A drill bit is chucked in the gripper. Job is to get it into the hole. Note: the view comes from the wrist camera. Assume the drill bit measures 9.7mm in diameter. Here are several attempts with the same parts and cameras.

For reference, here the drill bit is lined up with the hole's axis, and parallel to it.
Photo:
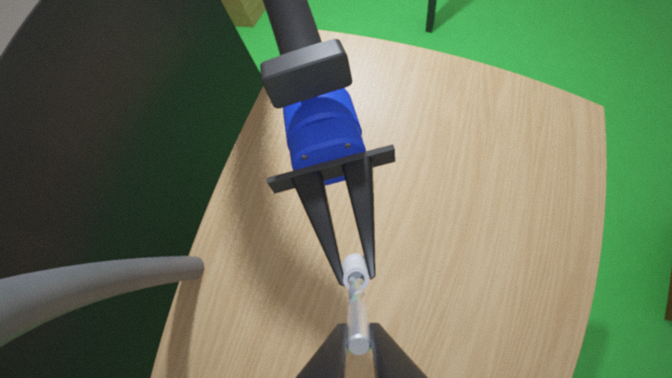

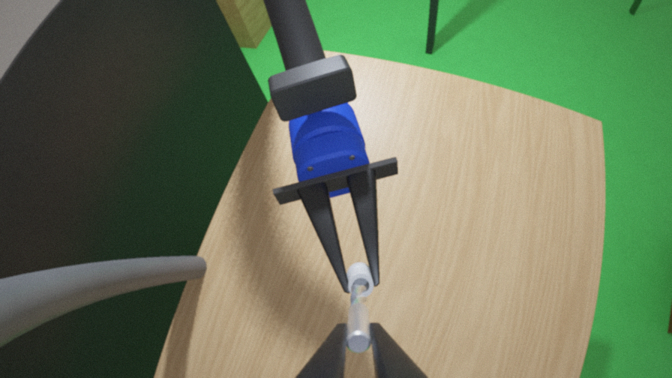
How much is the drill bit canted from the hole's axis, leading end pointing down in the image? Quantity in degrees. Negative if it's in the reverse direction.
0
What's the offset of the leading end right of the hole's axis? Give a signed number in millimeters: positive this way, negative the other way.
-1.6
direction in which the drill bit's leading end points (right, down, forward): [0.07, 0.06, 1.00]

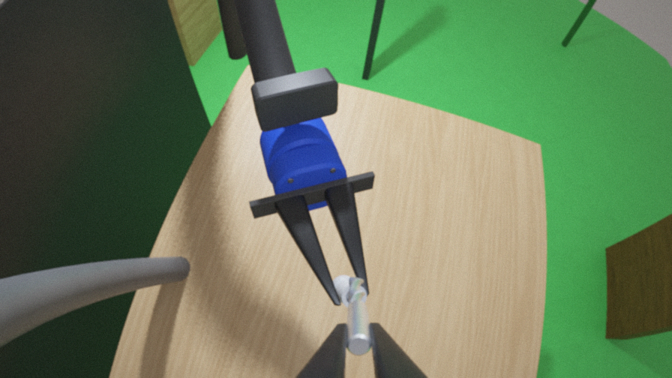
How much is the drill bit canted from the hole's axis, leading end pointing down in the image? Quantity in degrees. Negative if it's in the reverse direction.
-8
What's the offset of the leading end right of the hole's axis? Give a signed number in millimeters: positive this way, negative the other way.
0.4
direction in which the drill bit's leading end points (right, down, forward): [0.05, -0.01, 1.00]

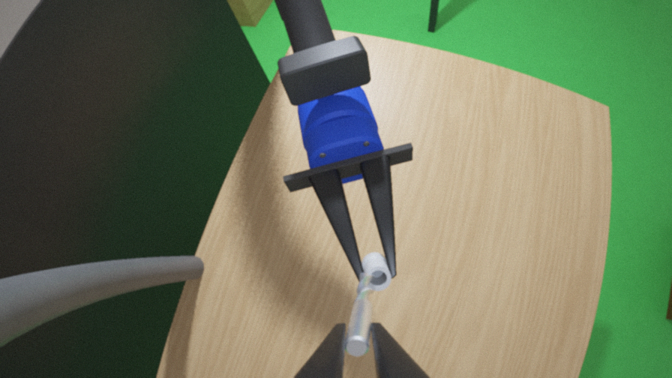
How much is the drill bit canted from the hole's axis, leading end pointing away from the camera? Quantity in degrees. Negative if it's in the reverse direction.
-1
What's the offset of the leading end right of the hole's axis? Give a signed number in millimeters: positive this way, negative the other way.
-6.5
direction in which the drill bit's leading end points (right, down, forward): [0.14, -0.05, 0.99]

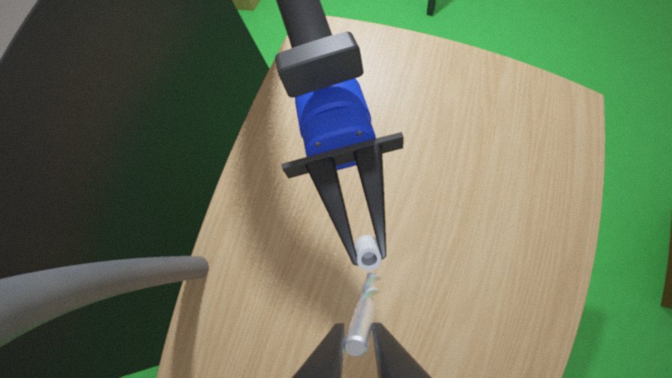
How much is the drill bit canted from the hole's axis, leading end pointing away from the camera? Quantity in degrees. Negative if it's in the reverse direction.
2
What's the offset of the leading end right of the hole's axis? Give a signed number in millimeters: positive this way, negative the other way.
1.0
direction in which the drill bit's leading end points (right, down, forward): [0.19, -0.05, 0.98]

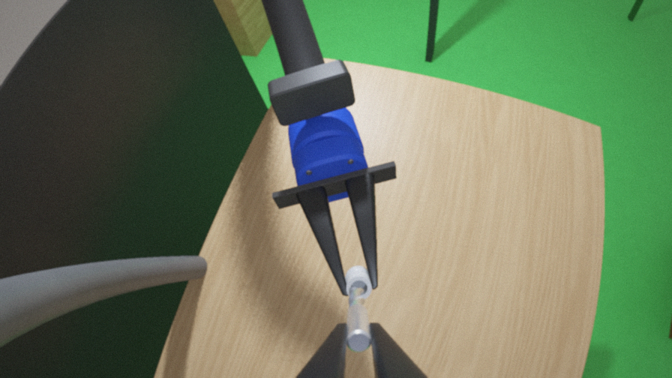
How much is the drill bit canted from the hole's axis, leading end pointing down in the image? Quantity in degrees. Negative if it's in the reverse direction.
0
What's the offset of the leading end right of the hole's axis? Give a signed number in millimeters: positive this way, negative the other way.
-1.9
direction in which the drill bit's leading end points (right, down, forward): [0.05, 0.08, 1.00]

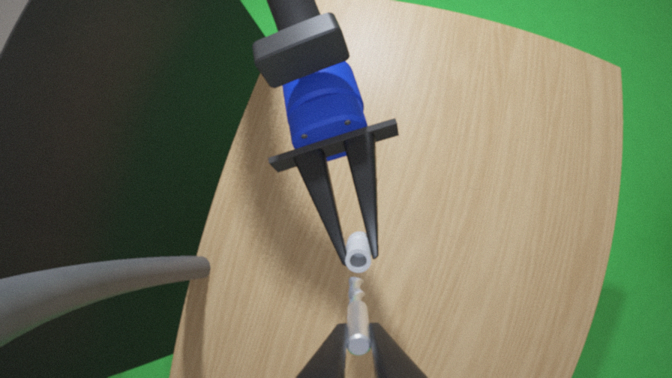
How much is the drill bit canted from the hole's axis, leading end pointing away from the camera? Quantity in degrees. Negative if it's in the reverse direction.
8
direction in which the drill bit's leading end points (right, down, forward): [0.05, -0.01, 1.00]

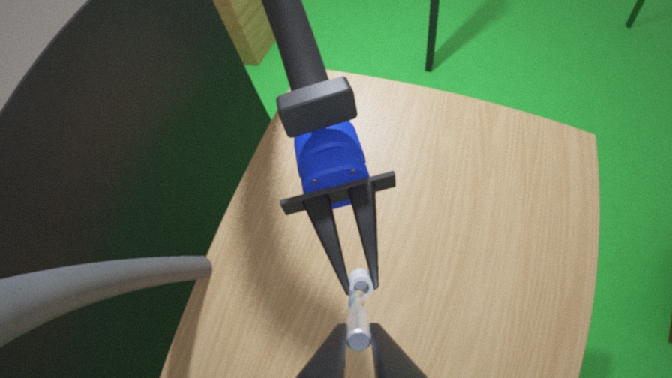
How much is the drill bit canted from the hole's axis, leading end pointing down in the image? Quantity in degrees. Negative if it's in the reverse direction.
0
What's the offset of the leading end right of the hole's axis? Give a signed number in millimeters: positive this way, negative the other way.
-3.9
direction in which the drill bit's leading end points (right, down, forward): [0.05, 0.11, 0.99]
